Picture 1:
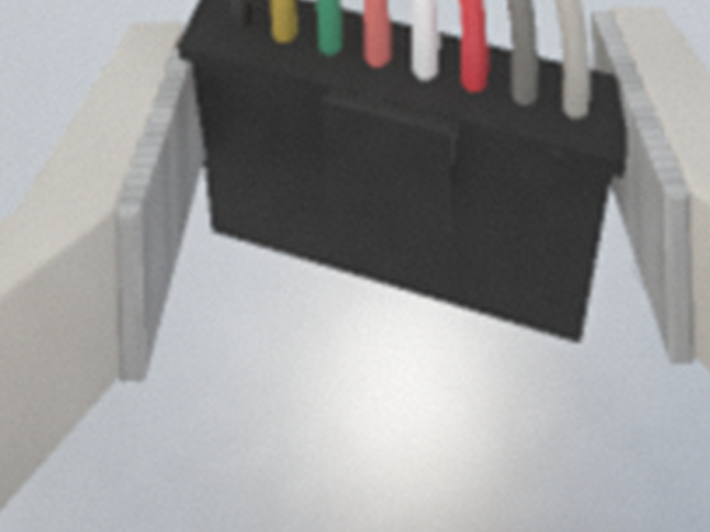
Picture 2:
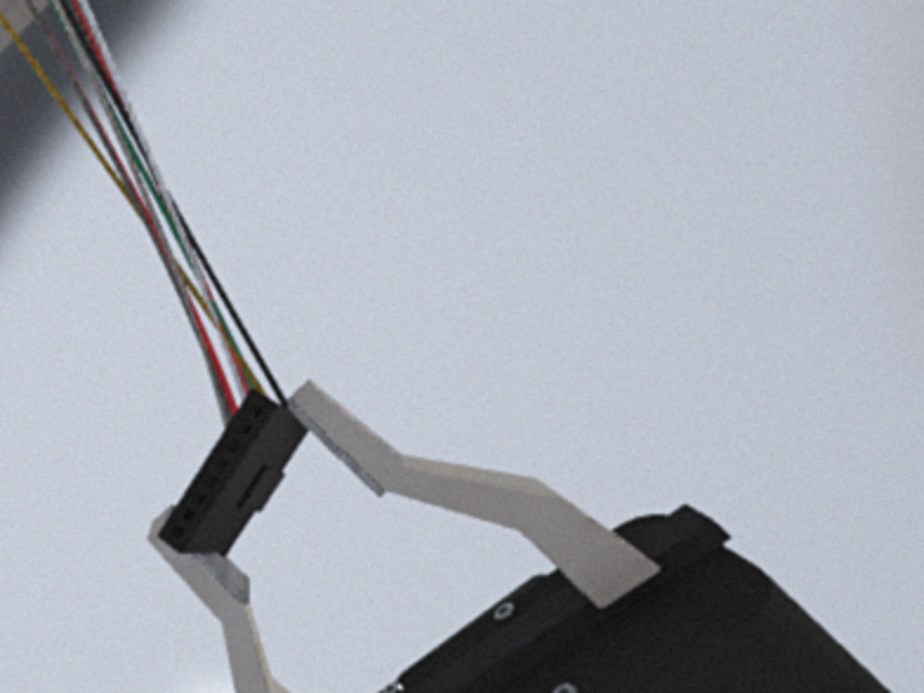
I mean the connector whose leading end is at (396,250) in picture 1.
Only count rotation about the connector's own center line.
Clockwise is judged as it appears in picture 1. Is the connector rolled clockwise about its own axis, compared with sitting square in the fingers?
yes

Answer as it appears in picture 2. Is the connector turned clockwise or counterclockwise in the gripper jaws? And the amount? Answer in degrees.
15.9° counterclockwise

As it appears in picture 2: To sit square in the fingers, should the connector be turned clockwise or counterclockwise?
clockwise

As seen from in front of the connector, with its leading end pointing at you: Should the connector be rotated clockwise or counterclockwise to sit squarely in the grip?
clockwise
